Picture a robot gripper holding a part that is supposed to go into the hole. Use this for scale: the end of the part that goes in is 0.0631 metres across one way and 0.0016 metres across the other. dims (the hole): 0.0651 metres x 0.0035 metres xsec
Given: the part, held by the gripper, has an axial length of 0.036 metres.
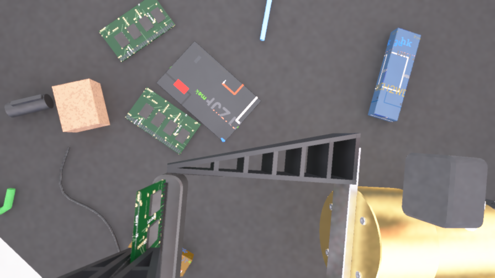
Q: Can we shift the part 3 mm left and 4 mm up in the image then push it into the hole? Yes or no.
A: No. That move goes the wrong way. Move the part 3 mm left and 4 mm down in the image. Then slide it straight in.
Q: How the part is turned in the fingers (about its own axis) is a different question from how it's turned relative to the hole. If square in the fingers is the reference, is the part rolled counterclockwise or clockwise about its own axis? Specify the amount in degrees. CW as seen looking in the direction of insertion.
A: Clockwise, 5.3 deg
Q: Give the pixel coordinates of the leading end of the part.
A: x=158, y=241
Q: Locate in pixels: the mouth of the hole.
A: x=159, y=242
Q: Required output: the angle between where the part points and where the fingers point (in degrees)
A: 0.0 deg
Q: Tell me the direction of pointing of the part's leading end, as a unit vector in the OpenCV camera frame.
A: [-0.01, 0.01, 1.00]
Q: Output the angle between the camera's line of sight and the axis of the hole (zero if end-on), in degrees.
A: 24.3 deg
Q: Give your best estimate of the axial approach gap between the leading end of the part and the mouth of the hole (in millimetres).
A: 12 mm
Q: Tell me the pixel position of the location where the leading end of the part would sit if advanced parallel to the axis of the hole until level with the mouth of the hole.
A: x=165, y=234
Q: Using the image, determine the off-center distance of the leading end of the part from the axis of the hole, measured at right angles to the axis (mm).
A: 5 mm
